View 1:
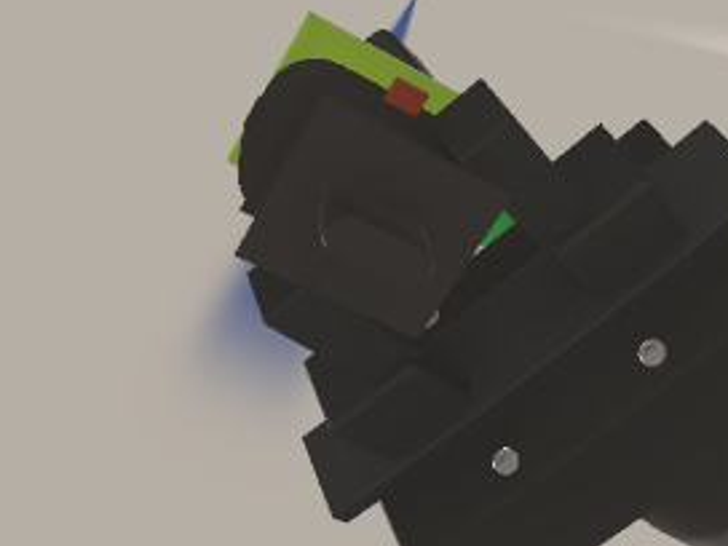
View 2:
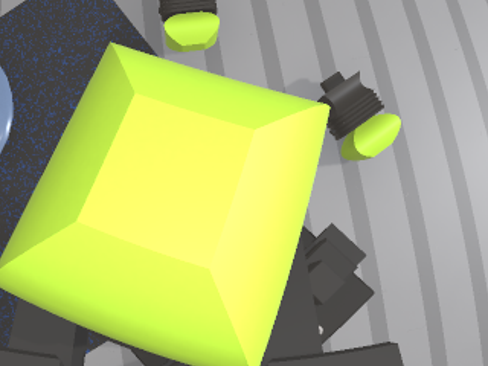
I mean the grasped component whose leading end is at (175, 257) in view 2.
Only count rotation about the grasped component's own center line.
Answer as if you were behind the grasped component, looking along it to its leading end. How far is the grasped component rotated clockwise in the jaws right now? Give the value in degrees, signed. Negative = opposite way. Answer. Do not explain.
19

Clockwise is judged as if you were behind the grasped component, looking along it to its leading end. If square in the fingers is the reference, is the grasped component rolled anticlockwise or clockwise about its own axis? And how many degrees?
19° clockwise

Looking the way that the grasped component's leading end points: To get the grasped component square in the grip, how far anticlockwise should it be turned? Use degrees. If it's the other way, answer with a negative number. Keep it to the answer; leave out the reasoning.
19

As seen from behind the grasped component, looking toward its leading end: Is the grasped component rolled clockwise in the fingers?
yes

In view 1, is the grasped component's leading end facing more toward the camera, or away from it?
toward
